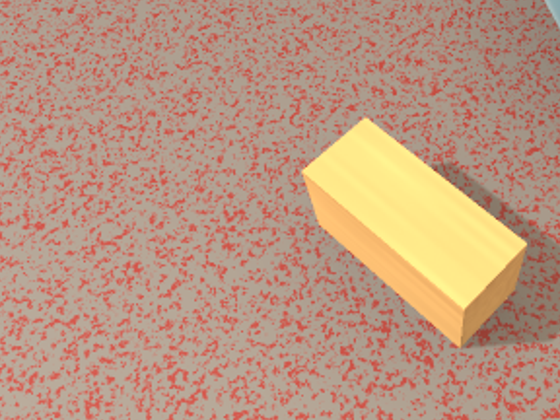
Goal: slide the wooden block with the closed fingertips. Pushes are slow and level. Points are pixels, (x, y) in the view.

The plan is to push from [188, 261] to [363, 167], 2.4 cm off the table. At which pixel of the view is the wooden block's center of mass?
[412, 233]

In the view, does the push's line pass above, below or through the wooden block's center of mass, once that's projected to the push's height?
Above it

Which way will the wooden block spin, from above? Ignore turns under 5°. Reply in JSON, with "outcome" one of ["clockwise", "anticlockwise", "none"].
{"outcome": "clockwise"}
